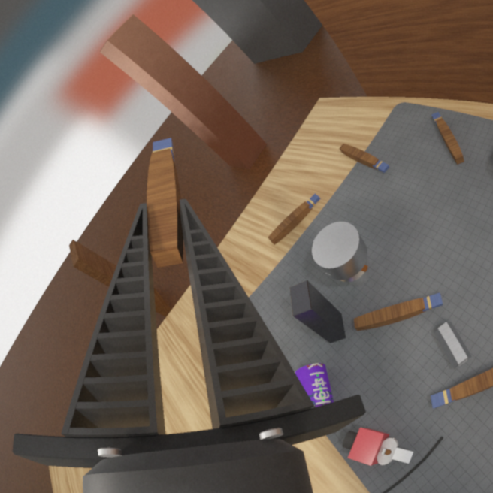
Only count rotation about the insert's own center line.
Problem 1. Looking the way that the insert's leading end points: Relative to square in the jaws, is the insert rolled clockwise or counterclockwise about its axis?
Counterclockwise
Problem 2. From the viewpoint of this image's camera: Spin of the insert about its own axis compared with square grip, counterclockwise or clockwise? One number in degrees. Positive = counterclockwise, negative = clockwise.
10.6
